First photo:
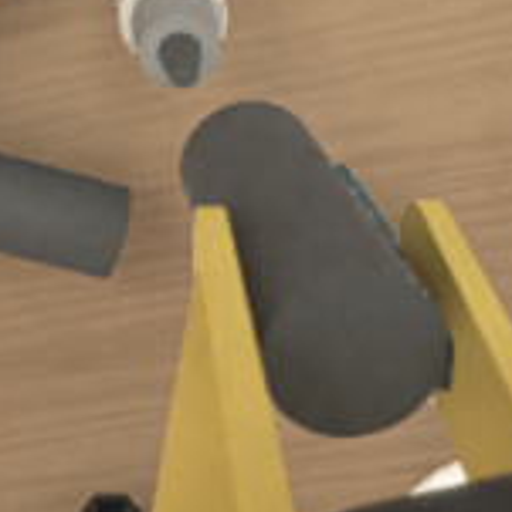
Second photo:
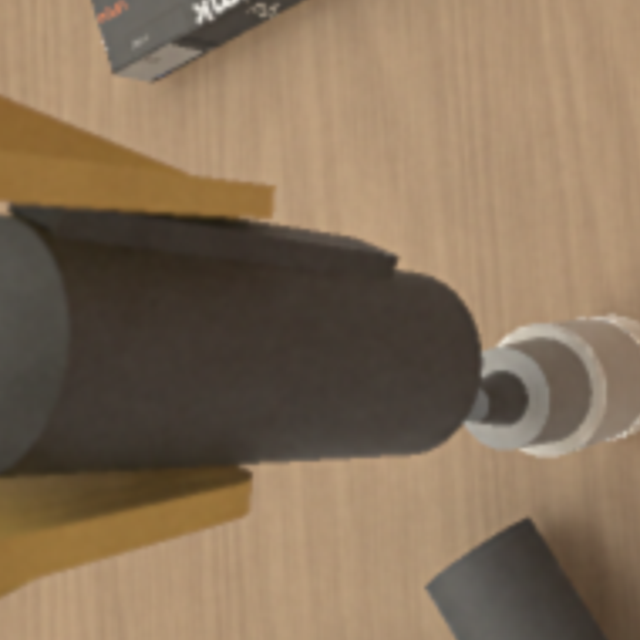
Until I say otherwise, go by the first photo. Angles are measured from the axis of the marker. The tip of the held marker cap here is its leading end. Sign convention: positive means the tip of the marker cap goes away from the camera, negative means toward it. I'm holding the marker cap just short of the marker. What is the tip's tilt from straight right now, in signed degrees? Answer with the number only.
6

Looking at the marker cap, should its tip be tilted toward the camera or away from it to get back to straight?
toward

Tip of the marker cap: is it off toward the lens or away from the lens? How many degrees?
Away from the lens, 6°

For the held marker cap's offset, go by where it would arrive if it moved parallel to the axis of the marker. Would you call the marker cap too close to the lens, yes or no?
No

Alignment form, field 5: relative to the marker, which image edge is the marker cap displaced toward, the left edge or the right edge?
Right edge

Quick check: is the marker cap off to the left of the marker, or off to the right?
It's off to the right.

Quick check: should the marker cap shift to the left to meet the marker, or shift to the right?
It should shift to the left.

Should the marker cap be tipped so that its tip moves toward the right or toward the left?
Its tip should move toward the right.

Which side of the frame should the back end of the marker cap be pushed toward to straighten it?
Left
